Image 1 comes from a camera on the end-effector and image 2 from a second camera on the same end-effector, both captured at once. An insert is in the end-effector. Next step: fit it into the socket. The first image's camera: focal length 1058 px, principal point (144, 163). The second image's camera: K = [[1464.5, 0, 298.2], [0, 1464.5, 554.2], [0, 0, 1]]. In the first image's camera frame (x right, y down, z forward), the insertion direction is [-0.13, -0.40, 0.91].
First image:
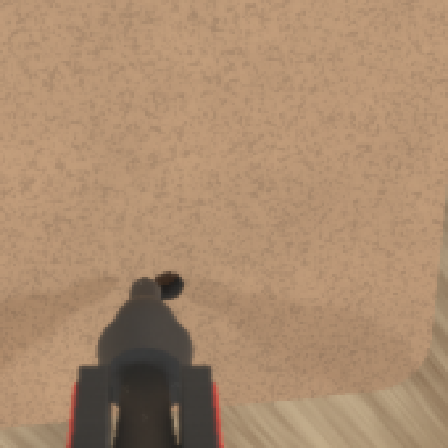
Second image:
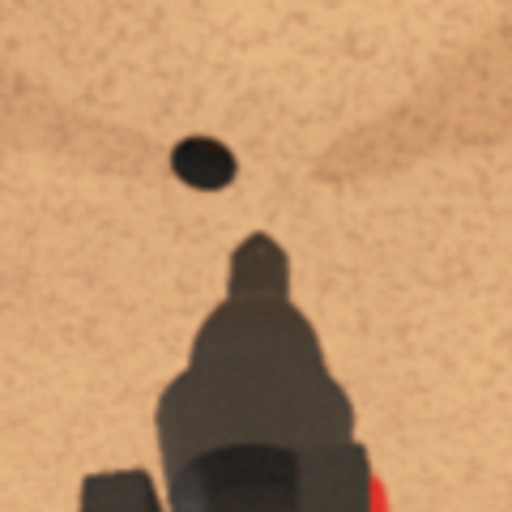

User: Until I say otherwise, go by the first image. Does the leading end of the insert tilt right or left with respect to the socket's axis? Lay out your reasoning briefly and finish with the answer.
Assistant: Leading end at (145, 282)
50 mm back along its center line: (145, 429)
If it were straight, that would be at (181, 427)
The difference has a component of 35.9 px left
At about 5.82 px/mm, that's 35.9 / 5.82 = 6.2 mm
Its back end leans asin(6.2 / 50) = 7° that way, so its leading end points right
Answer: Right
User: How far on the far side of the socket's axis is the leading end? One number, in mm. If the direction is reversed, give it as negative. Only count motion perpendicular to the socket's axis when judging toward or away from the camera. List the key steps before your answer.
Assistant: The first image: leading end at (145, 282), socket at (167, 286)
The second image: leading end at (259, 241), socket at (203, 163)
Let g be the gap along the axis, d the offset away from the first image's camera, and s the offset to the right in the first image
s ≈ -4.6 mm
In the first image it looks -2.1 mm out along the axis: 0.52 g + 0.86 d + 0.02 s = -2.1
In the second image it looks 5.9 mm out along the axis: 0.63 g - 0.61 d + 0.48 s = 5.9
Solving: g = 6.7 mm, d = -6.4 mm
Answer: -6.4
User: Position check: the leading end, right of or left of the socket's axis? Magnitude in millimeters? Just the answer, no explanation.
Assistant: Left, 4.6 mm
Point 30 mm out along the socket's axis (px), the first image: (190, 362)
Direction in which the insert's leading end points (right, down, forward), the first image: [0.00, -0.40, 0.92]
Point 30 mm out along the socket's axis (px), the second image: (151, 363)
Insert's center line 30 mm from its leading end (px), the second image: (254, 450)
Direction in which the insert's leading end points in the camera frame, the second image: [0.00, -0.78, 0.63]
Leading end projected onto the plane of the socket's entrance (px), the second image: (268, 200)
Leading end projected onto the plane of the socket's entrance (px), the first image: (141, 267)
